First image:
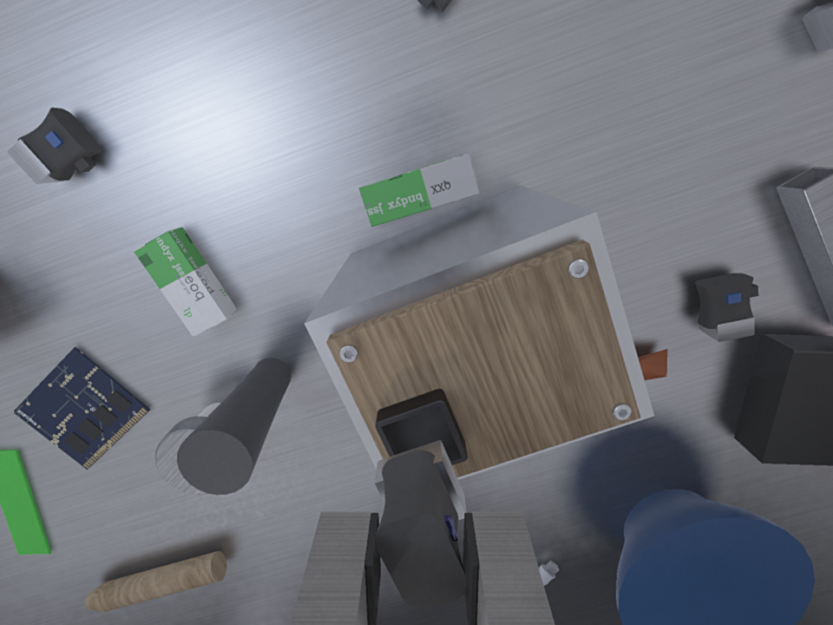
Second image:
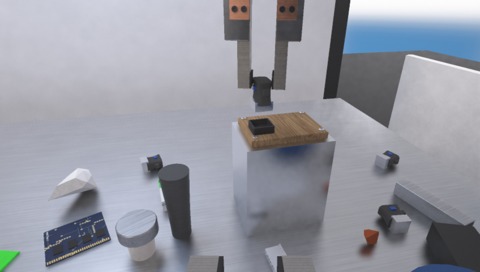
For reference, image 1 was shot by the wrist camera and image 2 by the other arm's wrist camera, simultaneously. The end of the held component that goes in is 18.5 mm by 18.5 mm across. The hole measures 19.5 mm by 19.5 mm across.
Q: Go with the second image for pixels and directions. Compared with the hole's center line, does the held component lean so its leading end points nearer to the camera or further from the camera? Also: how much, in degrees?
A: 0 degrees

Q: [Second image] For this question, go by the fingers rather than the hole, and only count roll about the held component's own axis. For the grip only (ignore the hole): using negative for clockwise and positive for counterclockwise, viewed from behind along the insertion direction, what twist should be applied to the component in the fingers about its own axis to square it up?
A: -21°

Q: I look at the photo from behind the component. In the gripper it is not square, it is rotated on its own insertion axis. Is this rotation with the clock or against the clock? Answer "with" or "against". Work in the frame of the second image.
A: against

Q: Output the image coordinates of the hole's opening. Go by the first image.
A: (421, 442)

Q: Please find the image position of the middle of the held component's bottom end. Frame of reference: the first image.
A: (421, 475)

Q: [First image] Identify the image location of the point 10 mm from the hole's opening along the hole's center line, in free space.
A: (422, 462)

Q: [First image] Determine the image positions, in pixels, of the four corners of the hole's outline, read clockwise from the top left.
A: (380, 426), (440, 406), (462, 457), (404, 476)

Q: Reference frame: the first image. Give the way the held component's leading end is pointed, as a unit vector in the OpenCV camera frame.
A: [0.01, -0.30, 0.95]

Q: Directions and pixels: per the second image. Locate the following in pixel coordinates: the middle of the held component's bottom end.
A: (261, 108)

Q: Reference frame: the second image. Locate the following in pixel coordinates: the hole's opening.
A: (261, 122)

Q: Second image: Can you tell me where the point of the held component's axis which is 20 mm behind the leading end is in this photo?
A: (261, 89)

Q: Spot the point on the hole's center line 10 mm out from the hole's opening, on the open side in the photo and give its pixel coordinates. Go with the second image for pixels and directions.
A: (261, 114)

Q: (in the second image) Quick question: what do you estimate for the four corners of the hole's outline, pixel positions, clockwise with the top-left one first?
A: (249, 120), (267, 118), (273, 125), (254, 127)

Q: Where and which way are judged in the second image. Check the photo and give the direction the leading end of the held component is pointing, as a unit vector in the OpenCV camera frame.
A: [0.00, 0.90, 0.44]

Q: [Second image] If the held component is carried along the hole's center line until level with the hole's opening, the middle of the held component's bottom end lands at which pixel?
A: (261, 122)

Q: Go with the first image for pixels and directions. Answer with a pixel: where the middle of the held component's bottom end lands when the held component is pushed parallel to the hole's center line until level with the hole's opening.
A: (421, 442)
